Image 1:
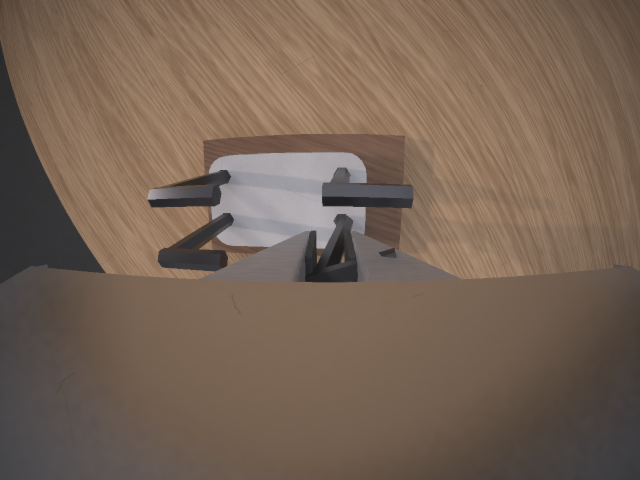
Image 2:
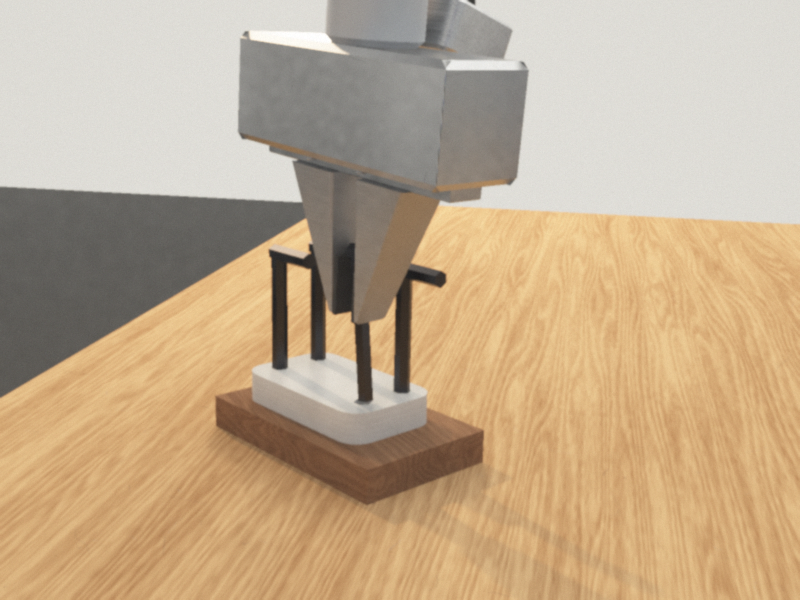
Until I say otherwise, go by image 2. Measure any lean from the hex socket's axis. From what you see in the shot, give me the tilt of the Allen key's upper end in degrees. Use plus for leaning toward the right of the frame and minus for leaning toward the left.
-3.5°
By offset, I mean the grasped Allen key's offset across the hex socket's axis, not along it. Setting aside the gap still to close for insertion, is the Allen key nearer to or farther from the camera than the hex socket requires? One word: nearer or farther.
nearer
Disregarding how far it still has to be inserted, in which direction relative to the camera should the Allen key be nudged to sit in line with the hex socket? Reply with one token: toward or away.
away
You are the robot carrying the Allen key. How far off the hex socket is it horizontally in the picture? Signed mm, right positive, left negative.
+1.4 mm
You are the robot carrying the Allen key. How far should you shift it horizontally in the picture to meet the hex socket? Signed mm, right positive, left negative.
-1.4 mm
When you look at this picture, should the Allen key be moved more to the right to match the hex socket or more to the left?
left
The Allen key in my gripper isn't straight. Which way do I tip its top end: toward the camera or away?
Toward the camera.
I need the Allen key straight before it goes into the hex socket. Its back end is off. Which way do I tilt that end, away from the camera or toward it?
Toward the camera.
